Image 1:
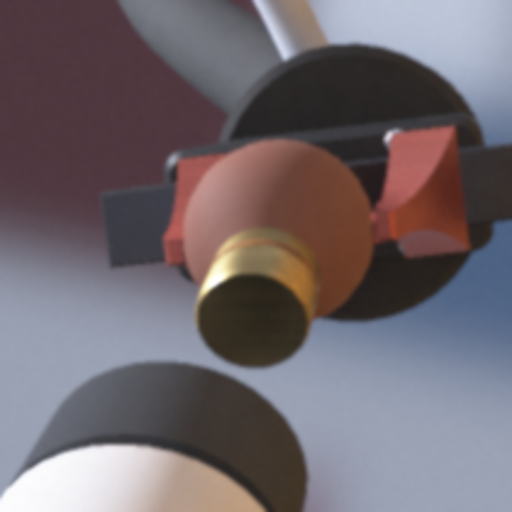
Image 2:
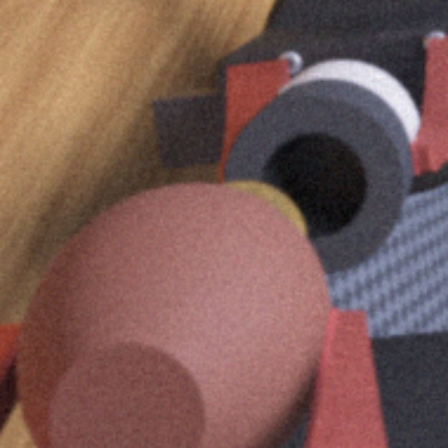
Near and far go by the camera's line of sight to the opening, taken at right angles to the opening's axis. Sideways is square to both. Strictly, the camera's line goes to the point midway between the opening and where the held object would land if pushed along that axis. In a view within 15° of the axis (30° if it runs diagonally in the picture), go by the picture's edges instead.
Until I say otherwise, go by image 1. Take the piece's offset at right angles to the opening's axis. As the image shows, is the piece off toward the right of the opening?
Yes
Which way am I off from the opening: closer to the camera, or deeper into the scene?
Closer to the camera.
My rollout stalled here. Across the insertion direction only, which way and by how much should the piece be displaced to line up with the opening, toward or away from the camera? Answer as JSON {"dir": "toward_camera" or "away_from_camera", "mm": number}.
{"dir": "away_from_camera", "mm": 3}
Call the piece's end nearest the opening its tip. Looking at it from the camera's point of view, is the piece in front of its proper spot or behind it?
front
